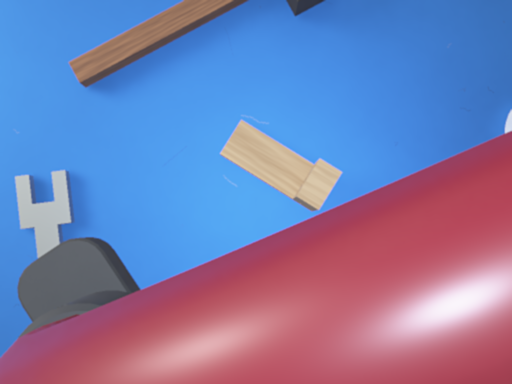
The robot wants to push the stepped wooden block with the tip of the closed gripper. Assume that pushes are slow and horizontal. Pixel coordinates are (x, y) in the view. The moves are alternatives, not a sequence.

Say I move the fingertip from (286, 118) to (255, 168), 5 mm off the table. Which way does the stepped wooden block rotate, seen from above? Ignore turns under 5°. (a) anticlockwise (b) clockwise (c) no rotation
a

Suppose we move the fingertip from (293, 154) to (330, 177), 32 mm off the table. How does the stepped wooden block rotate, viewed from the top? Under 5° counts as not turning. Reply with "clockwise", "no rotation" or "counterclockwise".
clockwise

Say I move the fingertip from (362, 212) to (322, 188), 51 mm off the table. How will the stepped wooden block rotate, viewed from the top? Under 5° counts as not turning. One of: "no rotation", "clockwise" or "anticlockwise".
no rotation

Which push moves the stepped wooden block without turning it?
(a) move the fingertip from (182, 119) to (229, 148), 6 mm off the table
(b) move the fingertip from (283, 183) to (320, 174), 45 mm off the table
(a)

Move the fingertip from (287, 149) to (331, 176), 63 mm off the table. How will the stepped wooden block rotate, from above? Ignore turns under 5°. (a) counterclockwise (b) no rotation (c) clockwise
c

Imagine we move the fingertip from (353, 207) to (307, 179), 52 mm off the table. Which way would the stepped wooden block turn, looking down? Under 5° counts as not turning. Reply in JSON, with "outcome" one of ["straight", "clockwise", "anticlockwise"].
{"outcome": "straight"}
